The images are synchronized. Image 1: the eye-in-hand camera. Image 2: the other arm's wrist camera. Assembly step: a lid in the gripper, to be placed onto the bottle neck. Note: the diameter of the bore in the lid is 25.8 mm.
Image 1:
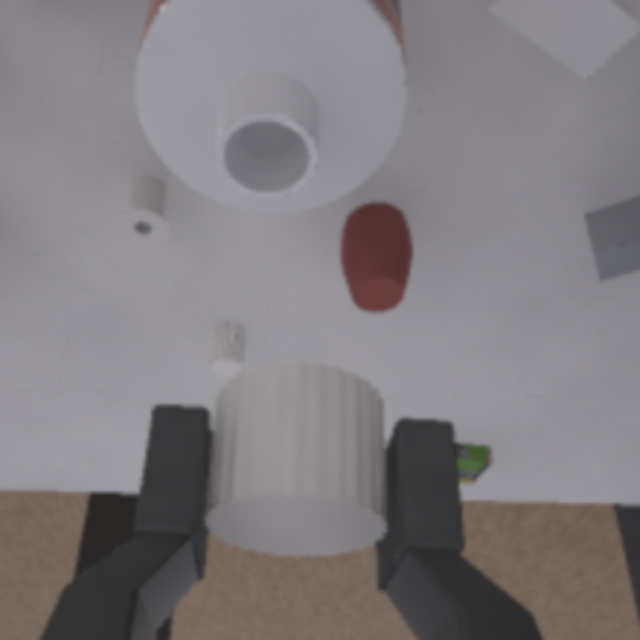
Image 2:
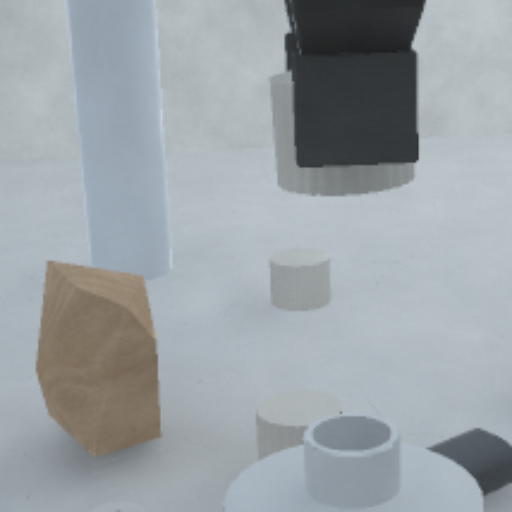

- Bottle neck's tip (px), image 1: (266, 158)
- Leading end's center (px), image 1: (299, 407)
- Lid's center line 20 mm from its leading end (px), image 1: (295, 508)
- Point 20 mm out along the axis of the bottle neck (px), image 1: (261, 220)
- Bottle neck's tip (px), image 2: (351, 433)
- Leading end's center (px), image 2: (346, 179)
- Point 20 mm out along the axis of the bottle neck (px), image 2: (349, 358)
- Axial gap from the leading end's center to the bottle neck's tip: 67.2 mm
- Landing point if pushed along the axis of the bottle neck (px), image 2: (352, 450)
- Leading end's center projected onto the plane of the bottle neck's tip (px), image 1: (306, 162)
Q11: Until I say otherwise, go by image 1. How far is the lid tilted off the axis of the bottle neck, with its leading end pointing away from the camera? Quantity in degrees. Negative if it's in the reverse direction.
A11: -2
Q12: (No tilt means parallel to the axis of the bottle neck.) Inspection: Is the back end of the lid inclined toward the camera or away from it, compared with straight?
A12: The back end is inclined 2° away from the camera.
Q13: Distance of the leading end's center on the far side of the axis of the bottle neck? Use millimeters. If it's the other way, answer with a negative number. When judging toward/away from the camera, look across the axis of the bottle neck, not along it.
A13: 0.7
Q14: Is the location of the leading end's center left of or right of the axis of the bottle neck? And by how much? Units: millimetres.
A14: Right, 9.5 mm
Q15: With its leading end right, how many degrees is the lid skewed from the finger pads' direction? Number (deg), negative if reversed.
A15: 0
